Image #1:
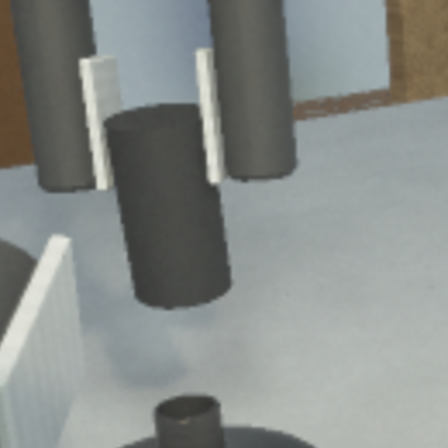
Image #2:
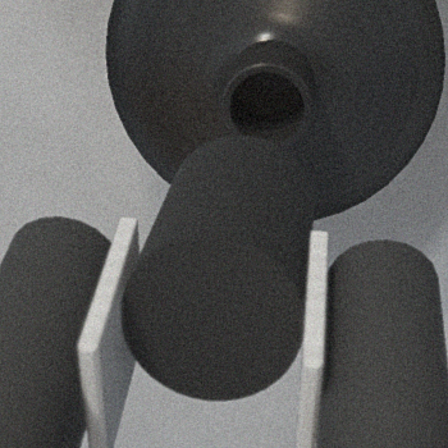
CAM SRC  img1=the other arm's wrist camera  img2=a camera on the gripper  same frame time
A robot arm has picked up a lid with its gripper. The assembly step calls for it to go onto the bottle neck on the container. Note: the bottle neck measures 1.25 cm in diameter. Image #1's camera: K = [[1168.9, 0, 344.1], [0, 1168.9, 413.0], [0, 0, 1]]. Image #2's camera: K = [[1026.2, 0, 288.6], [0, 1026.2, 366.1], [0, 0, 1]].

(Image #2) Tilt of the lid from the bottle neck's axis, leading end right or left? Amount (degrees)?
1° right

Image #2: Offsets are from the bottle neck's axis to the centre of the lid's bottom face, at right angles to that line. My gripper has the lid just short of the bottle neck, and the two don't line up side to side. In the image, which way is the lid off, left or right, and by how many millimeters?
Left, 0.8 mm

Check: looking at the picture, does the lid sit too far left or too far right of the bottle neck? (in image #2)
Too far left

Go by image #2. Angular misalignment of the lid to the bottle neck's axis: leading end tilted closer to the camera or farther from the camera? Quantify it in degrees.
5° farther

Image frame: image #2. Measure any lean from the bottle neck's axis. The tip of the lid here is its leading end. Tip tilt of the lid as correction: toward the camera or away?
As correction, the tip should be tilted 5° toward the camera.

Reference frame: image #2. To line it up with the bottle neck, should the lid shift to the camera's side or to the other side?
the camera's side

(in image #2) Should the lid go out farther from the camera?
No

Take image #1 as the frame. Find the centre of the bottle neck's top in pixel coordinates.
(186,406)

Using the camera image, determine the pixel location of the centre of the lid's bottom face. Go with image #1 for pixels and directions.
(183,290)

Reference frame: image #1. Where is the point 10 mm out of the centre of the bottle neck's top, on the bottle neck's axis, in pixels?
(178,356)

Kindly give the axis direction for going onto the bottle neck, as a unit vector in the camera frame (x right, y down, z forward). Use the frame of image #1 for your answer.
[0.08, 0.91, 0.40]

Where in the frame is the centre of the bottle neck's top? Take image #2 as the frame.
(267,109)

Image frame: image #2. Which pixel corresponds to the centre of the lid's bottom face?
(242,205)

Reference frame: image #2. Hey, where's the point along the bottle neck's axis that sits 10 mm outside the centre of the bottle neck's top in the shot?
(261,137)

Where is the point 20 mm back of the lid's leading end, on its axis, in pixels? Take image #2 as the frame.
(224,272)

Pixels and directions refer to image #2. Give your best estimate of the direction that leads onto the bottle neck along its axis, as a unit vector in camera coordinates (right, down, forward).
[0.05, -0.57, 0.82]

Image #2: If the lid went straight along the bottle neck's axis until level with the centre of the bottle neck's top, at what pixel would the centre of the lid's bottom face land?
(255,139)

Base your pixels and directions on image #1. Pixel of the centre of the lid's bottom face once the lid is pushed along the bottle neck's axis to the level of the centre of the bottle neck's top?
(198,397)

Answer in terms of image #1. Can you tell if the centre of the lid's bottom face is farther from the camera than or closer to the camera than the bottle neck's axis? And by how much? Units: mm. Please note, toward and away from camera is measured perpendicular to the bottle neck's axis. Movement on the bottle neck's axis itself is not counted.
3.9 mm farther

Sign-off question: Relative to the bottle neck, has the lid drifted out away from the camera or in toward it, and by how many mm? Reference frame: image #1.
Out away from the camera, 3.9 mm

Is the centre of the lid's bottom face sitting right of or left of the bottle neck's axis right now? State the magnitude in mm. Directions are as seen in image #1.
2.6 mm right
